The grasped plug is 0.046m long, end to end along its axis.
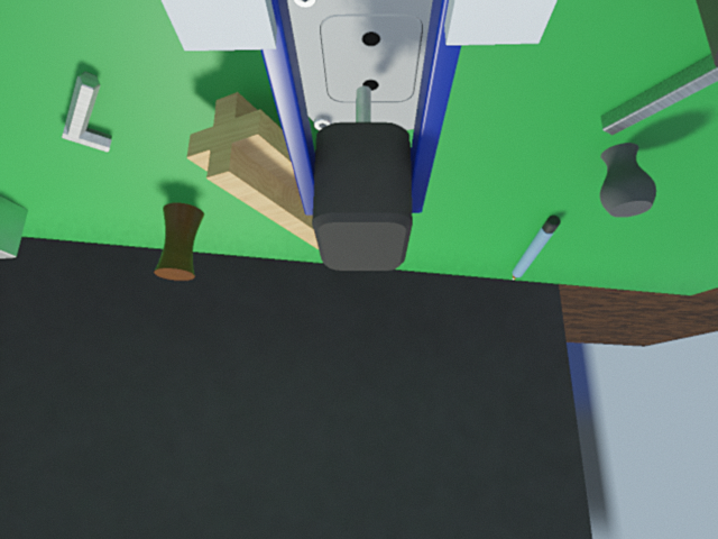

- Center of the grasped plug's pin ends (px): [363, 111]
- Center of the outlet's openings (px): [370, 63]
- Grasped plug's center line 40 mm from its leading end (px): [362, 230]
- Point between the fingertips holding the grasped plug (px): [363, 199]
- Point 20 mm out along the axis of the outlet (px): [370, 118]
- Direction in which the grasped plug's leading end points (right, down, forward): [0.01, -0.94, 0.33]
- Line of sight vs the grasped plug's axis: 52°
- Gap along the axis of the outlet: 13.1 mm
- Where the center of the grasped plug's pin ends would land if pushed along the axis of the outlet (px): [364, 76]
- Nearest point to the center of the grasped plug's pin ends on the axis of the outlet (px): [370, 99]

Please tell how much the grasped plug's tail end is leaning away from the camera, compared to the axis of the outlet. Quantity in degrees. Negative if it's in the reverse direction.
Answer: -1

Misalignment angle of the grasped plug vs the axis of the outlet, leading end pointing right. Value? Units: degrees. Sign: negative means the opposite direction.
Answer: 0

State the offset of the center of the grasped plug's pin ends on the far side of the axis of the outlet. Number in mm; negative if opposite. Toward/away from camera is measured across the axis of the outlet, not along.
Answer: 5.6

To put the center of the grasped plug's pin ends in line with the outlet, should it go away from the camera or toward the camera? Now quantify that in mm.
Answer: Toward, 5.6 mm
